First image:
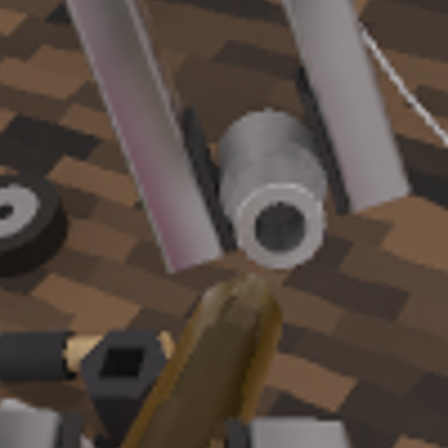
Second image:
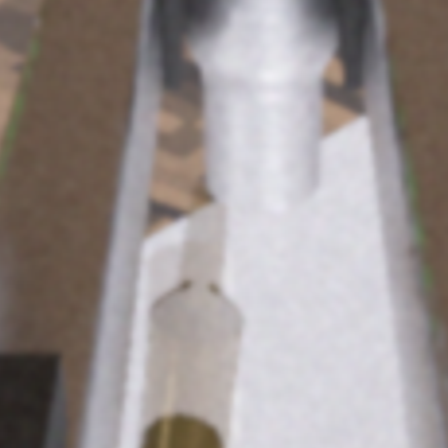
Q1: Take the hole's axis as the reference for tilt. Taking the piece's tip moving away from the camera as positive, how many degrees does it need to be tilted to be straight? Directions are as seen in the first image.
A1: -6°
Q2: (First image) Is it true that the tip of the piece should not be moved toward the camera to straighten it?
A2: No
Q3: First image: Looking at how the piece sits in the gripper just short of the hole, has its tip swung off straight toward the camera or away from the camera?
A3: Its tip has swung 6° away from the camera.
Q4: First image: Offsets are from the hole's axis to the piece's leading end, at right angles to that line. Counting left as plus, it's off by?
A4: 5 mm
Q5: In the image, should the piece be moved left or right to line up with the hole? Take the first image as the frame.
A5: Right
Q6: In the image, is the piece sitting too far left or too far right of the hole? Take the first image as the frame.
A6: Left
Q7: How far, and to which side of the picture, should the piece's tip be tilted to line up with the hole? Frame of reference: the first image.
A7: 8° to the left
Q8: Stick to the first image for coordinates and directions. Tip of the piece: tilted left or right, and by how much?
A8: Right by 8°
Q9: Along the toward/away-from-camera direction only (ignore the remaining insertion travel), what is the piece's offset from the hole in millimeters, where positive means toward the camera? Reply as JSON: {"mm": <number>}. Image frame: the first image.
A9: {"mm": -6}
